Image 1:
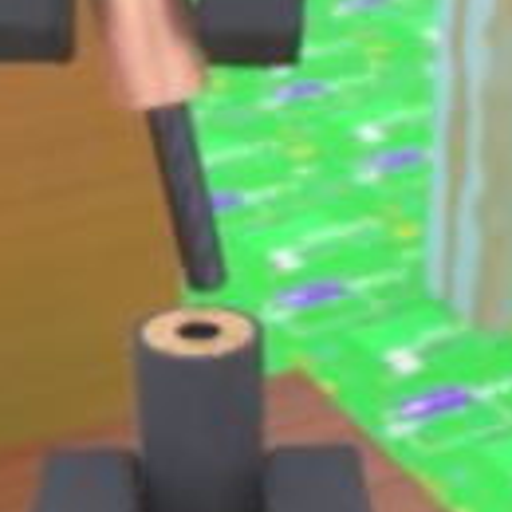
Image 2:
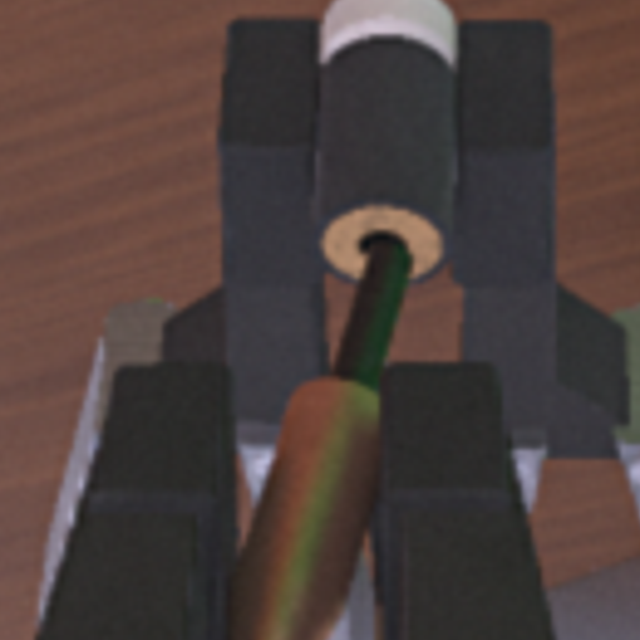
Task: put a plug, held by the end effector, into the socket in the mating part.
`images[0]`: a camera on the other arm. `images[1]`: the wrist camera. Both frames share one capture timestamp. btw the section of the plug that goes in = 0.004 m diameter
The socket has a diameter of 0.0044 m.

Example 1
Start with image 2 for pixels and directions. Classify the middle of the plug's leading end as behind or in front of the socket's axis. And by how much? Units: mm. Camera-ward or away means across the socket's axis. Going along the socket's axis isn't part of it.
2.8 mm in front

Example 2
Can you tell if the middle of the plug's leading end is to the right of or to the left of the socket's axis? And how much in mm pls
0.9 mm right

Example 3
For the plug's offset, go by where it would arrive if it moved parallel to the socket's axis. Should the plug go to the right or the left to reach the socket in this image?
The left

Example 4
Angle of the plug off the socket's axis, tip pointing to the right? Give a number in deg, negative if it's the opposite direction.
11

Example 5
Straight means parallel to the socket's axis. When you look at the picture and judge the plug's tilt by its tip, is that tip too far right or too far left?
The tip is too far right.

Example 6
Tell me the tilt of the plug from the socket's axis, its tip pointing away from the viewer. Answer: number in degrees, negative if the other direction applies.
5

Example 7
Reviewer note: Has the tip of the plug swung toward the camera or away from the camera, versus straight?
The tip has swung 5° away from the camera.

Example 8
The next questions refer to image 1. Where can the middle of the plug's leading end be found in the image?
x=208, y=288

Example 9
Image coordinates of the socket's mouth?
x=198, y=331

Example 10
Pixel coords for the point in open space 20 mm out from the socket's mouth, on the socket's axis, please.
x=191, y=116

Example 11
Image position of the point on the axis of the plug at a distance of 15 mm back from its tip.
x=171, y=127

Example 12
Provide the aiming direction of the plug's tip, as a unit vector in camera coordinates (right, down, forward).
[0.20, 0.87, 0.45]

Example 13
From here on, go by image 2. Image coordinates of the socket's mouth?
x=382, y=245

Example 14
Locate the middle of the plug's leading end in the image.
x=392, y=253

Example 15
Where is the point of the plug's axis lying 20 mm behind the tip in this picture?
x=337, y=434

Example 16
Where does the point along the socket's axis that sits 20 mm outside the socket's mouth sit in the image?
x=375, y=439

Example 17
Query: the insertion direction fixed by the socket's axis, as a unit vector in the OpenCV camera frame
[0.02, -0.84, 0.55]

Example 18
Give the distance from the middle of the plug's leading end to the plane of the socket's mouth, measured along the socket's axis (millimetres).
3.0

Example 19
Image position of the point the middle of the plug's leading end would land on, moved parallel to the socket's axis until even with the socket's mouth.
x=393, y=225

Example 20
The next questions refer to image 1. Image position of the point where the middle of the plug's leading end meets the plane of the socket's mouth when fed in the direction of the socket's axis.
x=209, y=318

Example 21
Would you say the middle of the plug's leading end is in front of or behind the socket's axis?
Behind

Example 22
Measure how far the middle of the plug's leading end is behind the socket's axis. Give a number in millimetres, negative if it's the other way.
2.7
